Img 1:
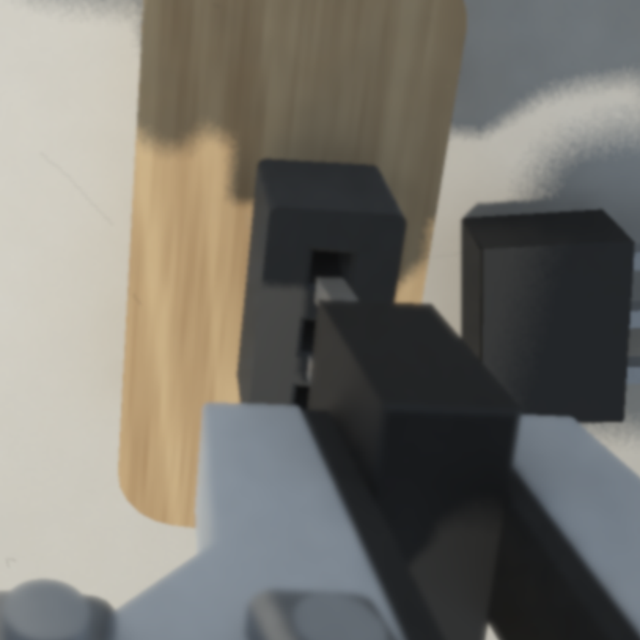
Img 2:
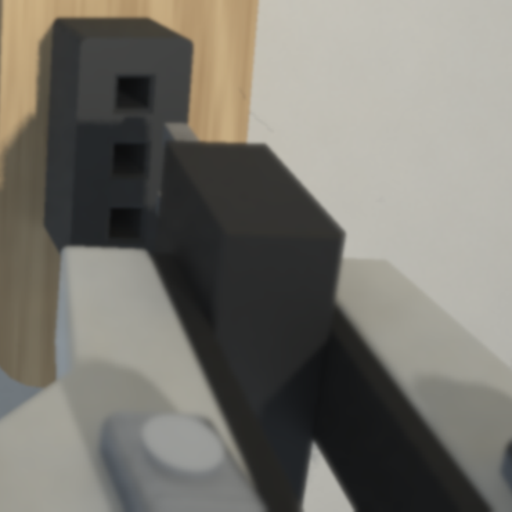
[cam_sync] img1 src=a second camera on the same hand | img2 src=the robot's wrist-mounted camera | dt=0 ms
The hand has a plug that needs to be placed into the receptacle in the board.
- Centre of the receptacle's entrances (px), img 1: [321, 339]
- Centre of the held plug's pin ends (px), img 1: [320, 367]
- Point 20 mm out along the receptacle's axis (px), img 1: [356, 463]
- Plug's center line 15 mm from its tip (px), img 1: [368, 456]
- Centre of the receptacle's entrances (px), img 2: [130, 160]
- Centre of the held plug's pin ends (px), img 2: [167, 202]
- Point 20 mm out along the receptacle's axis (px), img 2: [199, 231]
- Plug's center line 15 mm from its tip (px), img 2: [209, 278]
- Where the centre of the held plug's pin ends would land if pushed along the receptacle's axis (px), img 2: [141, 174]
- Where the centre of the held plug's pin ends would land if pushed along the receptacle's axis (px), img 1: [309, 322]
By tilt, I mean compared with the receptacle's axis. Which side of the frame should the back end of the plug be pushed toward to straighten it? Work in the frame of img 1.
Left
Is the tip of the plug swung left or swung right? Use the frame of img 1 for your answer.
It's swung left.
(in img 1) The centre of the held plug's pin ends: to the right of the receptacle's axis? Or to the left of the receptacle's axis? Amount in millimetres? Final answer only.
0.8 mm left
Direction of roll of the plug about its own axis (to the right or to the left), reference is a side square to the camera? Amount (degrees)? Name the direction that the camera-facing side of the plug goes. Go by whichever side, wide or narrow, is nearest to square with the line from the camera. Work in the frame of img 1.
30 degrees right
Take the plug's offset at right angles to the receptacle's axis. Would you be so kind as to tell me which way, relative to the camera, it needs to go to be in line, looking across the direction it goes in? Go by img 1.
Away from the camera
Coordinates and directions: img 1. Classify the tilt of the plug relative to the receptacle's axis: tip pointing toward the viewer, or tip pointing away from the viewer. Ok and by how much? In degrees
3 degrees away
